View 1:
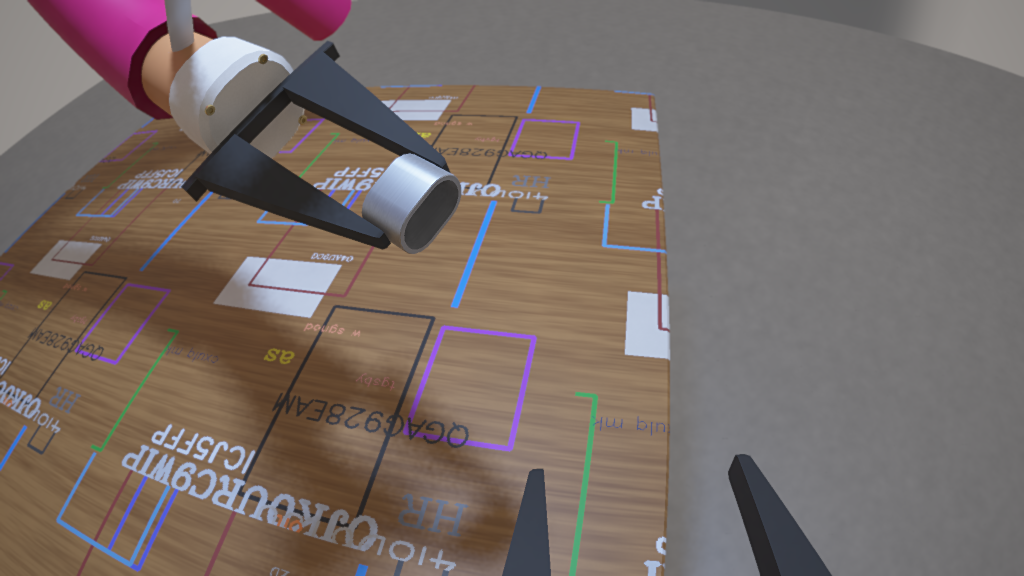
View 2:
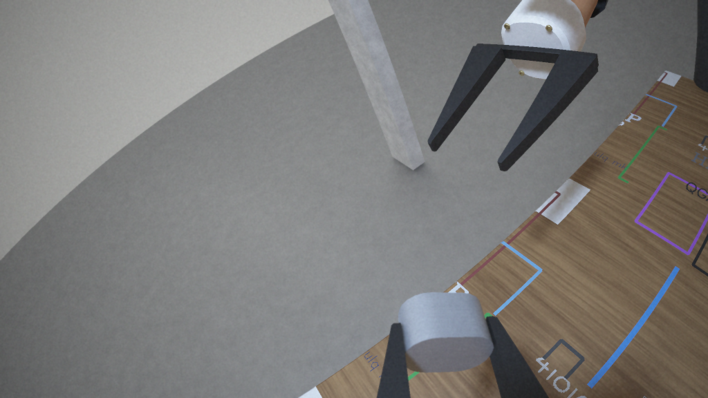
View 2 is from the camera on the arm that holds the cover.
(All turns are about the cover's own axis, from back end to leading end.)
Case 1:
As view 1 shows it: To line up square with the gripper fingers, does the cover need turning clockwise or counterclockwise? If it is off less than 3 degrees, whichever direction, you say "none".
clockwise
